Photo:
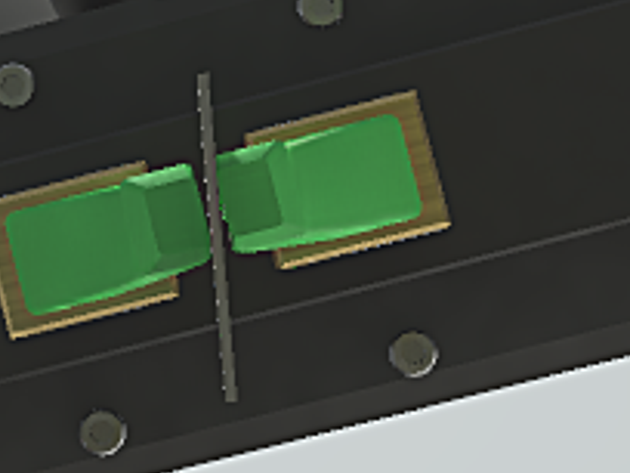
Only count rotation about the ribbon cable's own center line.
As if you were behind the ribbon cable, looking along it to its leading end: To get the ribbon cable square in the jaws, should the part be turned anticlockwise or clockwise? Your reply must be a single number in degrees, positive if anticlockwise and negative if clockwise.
-9.6

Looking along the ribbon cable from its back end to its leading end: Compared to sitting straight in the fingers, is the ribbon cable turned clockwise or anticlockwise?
anticlockwise
